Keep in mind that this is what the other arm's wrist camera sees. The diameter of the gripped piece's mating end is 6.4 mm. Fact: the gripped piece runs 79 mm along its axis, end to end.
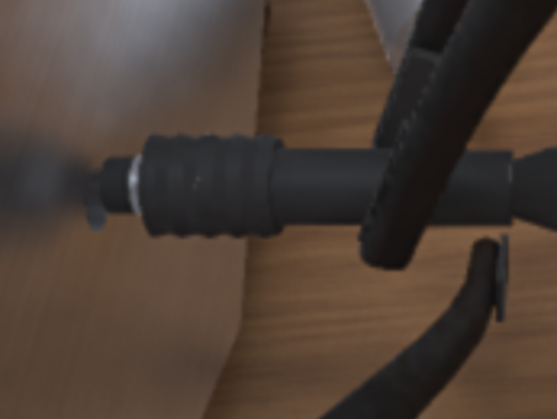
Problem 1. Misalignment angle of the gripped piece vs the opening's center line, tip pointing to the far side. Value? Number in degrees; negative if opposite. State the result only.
-2
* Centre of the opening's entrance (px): (96, 201)
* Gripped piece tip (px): (108, 185)
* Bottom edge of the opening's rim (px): (96, 232)
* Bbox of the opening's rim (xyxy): [84, 169, 108, 232]
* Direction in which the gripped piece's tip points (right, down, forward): [-1.00, -0.01, 0.02]
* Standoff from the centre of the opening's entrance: 1.3 mm
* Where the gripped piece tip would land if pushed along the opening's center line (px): (97, 185)
